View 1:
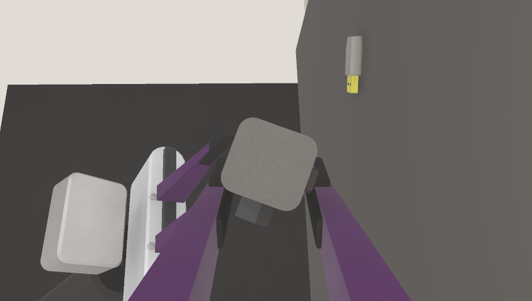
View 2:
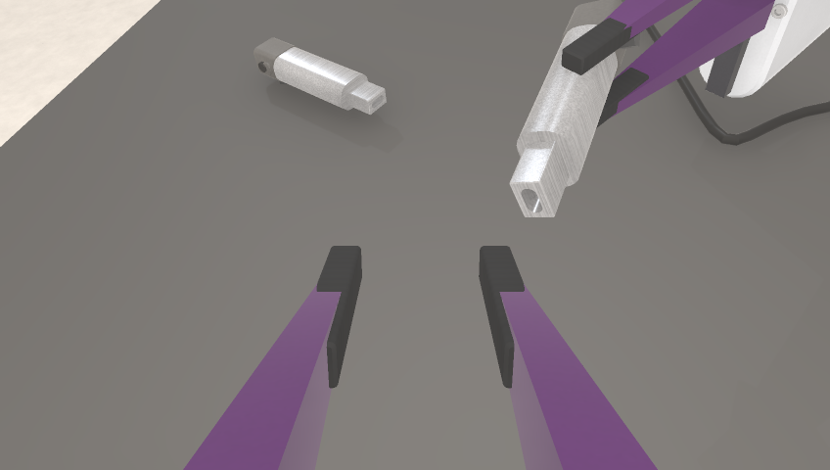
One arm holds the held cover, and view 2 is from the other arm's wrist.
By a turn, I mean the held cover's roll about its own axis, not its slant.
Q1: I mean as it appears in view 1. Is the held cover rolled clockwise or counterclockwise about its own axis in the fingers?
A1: clockwise

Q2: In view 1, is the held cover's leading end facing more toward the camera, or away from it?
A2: away

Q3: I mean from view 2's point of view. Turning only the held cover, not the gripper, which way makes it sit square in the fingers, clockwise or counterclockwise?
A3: clockwise

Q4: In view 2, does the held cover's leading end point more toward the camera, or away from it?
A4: toward

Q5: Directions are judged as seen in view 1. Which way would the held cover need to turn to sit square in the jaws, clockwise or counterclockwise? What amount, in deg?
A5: 20° counterclockwise
